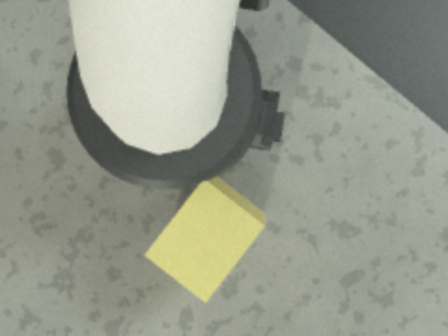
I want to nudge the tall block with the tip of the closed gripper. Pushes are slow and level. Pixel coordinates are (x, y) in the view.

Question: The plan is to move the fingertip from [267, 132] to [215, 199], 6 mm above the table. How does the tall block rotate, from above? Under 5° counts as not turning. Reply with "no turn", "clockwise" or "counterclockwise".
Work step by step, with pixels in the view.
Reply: In the view, it goes mostly down.
The center of mass is at [211, 231]. Projected to the push's height, it's at [216, 225].
The push's line passes left of the center of mass.
Pushing down, left of the center of mass, turns it counterclockwise.
Answer: counterclockwise
